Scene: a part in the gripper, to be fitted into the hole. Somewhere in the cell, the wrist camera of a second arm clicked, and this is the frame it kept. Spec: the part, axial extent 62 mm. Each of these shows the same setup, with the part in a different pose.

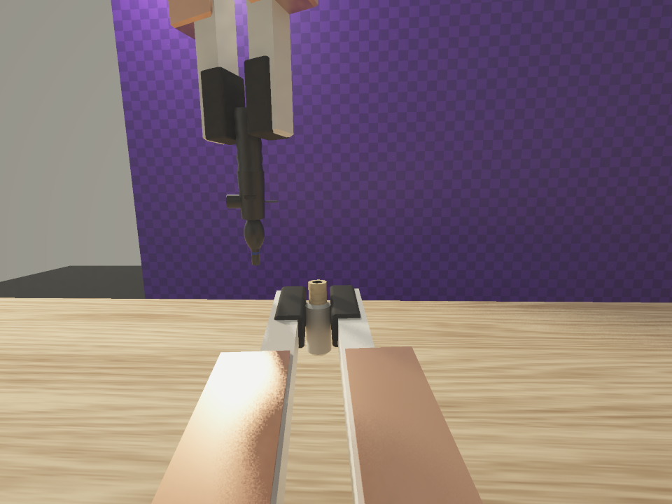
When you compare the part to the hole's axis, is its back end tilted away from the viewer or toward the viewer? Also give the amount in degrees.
toward, 8 degrees

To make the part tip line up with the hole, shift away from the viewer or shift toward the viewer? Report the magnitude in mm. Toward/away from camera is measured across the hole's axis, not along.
toward, 17 mm

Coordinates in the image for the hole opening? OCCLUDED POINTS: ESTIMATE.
(317, 282)

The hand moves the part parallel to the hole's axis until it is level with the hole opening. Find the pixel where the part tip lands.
(256, 275)

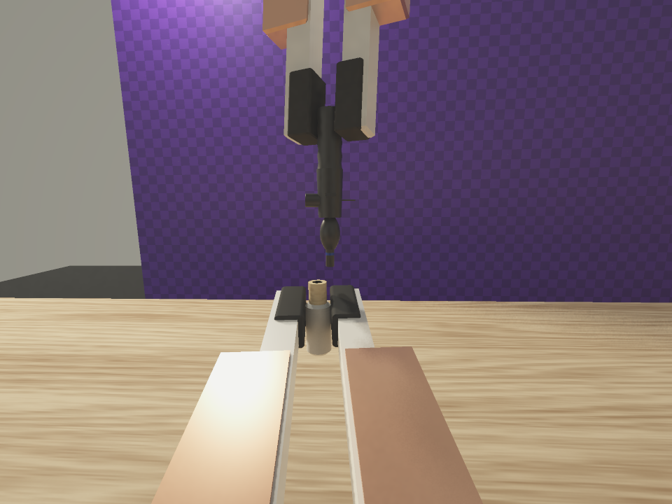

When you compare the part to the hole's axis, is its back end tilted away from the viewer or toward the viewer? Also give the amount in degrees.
0 degrees

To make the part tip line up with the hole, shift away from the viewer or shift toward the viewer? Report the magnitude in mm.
toward, 7 mm

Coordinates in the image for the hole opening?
(317, 282)

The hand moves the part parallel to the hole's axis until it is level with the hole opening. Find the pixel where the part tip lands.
(330, 277)

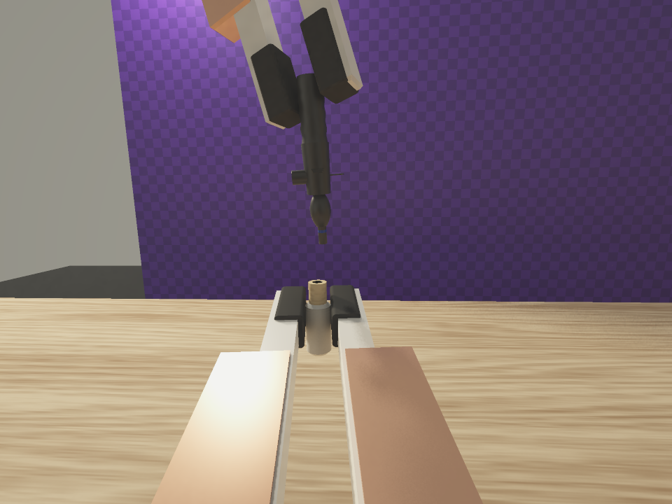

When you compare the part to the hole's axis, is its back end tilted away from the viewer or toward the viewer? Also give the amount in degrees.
toward, 7 degrees

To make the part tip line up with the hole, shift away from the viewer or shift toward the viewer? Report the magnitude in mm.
toward, 7 mm

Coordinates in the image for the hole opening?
(317, 282)

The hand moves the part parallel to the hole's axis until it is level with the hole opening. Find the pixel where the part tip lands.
(323, 277)

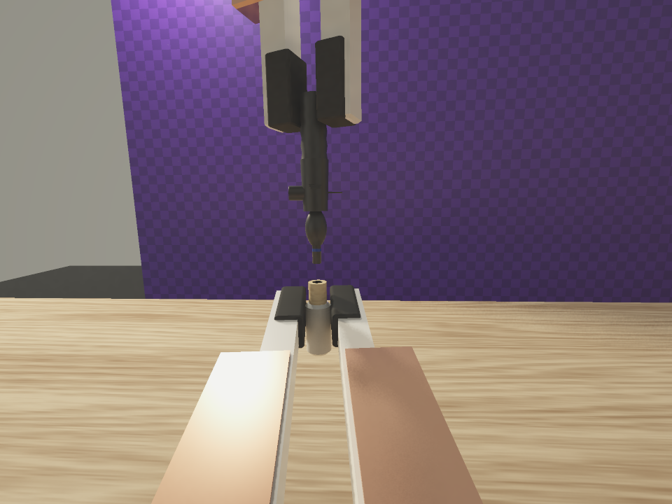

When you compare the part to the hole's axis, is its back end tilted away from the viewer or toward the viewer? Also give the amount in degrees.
0 degrees

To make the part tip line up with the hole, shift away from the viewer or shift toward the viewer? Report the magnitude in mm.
0 mm

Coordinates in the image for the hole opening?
(317, 282)

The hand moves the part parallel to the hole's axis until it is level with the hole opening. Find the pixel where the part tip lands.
(317, 282)
